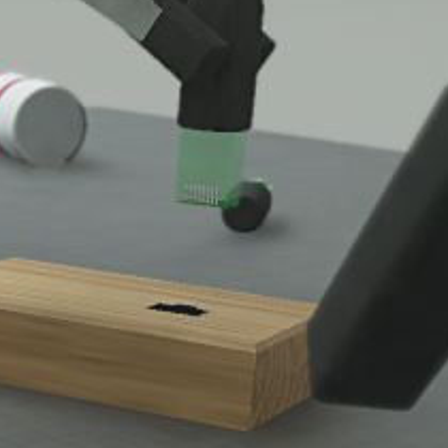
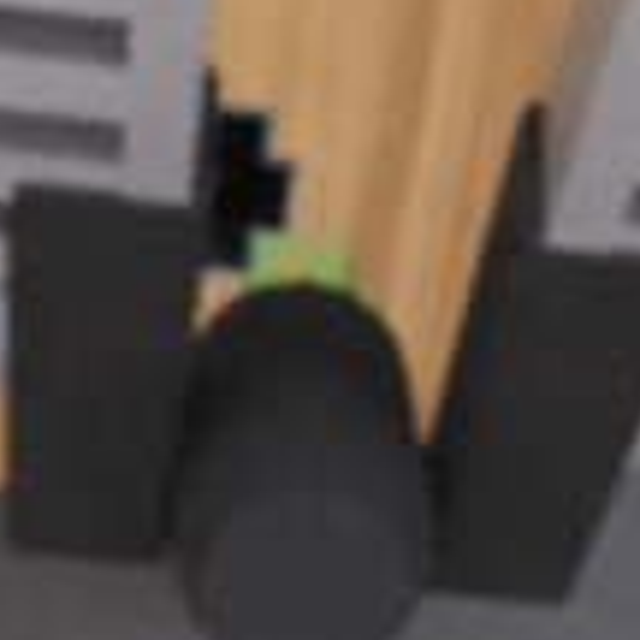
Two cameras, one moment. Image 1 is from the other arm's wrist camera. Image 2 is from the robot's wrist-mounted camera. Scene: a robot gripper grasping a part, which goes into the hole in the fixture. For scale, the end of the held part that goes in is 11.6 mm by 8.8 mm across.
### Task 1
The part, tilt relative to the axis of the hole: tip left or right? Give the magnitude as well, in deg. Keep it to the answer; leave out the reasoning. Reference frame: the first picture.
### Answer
0°
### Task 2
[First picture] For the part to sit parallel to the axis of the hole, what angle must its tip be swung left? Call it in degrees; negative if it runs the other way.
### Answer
0
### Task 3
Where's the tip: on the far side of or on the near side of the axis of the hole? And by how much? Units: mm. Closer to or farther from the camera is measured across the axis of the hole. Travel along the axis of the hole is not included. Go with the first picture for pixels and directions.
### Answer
4.1 mm to the far side
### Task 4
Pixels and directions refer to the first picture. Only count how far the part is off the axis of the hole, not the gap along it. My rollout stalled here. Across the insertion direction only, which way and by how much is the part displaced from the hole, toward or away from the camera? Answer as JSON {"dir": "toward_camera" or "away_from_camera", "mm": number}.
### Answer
{"dir": "away_from_camera", "mm": 4.1}
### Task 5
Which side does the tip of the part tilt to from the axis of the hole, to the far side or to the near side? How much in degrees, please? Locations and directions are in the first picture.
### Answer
1° to the far side
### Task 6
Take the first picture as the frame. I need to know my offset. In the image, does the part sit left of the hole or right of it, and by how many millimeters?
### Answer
Right of it, 3.9 mm
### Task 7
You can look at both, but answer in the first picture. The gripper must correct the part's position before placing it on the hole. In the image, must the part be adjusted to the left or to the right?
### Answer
To the left
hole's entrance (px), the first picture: (177, 309)
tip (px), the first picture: (206, 203)
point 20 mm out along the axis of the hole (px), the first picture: (186, 213)
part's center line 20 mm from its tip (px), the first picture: (216, 101)
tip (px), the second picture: (290, 318)
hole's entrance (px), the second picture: (215, 190)
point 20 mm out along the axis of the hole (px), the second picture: (215, 274)
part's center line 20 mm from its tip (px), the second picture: (296, 426)
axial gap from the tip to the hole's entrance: 21.6 mm
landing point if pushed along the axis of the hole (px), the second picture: (283, 224)
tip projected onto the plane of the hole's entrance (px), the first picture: (196, 307)
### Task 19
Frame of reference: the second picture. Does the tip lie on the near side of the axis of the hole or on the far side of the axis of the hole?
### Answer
far side
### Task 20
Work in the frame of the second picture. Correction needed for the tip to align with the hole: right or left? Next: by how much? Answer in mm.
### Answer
5.0 mm left
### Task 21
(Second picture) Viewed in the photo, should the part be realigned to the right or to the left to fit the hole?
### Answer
Left
